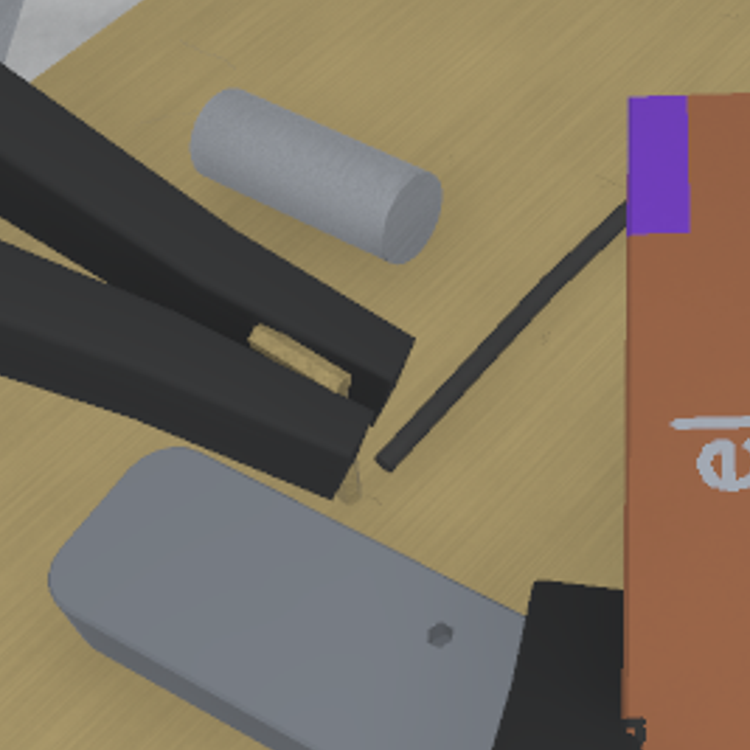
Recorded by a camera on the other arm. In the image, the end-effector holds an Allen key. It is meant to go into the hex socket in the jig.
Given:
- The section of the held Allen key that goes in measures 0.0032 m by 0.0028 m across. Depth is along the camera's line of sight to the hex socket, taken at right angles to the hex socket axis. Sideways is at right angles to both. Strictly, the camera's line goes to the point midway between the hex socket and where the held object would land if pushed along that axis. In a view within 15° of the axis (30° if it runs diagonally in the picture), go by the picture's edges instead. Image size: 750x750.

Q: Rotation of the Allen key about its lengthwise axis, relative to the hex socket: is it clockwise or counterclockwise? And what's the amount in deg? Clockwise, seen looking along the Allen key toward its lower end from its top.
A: Can't tell exactly from this view: probably between 11 degrees clockwise and 22 degrees counterclockwise. A closer look or another angle would help.

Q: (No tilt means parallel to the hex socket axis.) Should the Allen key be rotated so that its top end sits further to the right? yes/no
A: no

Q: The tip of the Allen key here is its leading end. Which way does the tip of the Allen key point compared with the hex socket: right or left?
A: Left
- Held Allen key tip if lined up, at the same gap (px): (409, 549)
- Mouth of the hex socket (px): (439, 634)

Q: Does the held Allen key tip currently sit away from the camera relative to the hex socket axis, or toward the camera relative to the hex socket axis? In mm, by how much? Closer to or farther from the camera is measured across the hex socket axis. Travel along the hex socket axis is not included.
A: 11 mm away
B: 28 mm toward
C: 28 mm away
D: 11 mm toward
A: A
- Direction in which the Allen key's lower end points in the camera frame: [-0.11, 0.48, 0.87]
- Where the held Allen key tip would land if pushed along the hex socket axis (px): (385, 582)
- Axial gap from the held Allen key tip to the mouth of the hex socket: 24 mm

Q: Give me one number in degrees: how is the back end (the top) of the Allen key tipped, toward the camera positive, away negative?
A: +8°
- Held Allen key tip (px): (349, 495)
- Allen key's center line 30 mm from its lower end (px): (332, 381)
